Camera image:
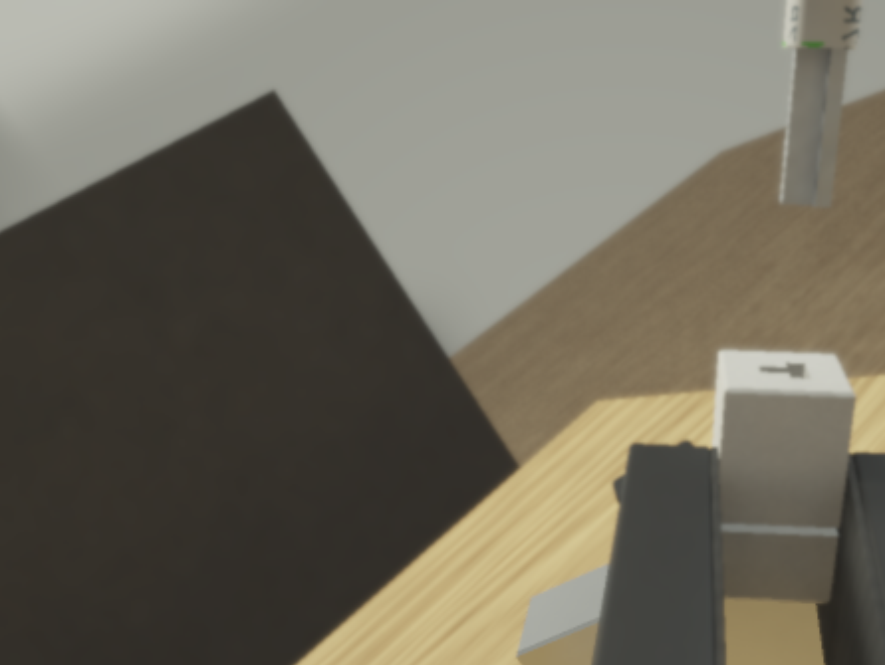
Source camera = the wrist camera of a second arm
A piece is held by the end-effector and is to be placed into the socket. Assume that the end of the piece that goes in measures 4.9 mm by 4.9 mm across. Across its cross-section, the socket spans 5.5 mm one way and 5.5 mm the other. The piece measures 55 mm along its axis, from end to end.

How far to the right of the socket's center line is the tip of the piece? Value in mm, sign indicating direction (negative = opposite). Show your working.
Tip at (803, 204), socket at (783, 370)
Gap along the axis ≈ 18.1 mm
Pushed straight in, it lands at (787, 366)
Its miss has a component of 3.6 px to the right
Scale that way ≈ 8.93 px/mm
Offset = 3.6 / 8.93 = 0.4 mm
=> 0.4
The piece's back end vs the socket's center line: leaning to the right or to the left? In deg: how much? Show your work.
Tip at (803, 204)
10 mm back along its center line: (813, 103)
If it were straight, that would be at (813, 103)
The difference has a component of 0.1 px to the right
At about 9.95 px/mm, that's 0.1 / 9.95 = 0.0 mm
Its back end leans asin(0.0 / 10) = 0° that way
=> 0°
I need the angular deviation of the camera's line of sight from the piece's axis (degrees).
83°
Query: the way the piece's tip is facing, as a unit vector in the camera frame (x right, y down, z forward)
[-0.03, 0.92, 0.40]
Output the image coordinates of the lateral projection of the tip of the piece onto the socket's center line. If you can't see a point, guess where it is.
(799, 205)
